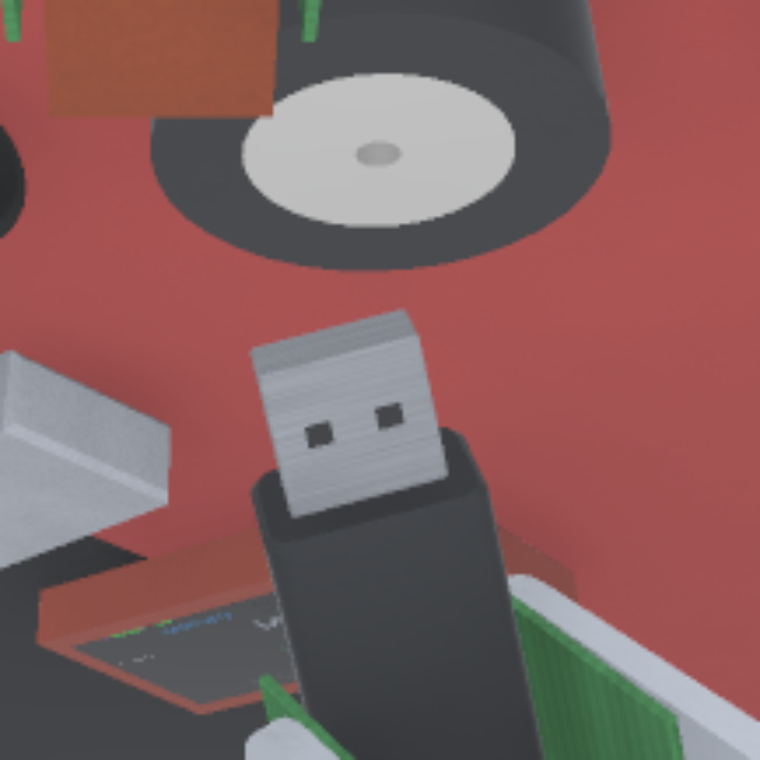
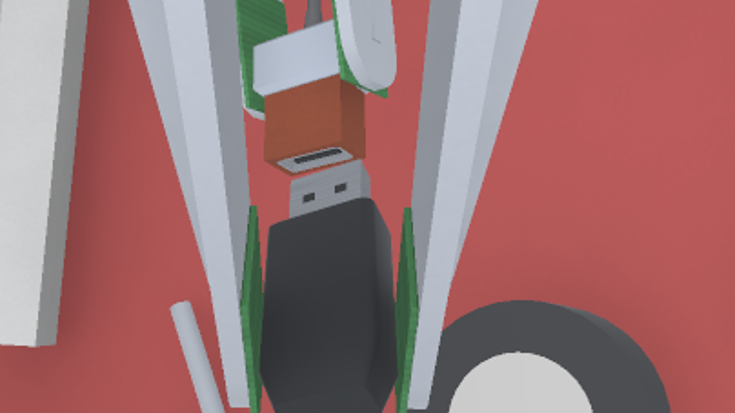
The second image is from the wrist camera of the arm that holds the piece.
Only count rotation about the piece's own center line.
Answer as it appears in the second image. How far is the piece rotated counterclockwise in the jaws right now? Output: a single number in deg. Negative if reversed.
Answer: 23

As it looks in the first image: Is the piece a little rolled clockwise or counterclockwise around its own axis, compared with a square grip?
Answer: clockwise

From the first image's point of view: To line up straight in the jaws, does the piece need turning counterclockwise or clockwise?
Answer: counterclockwise
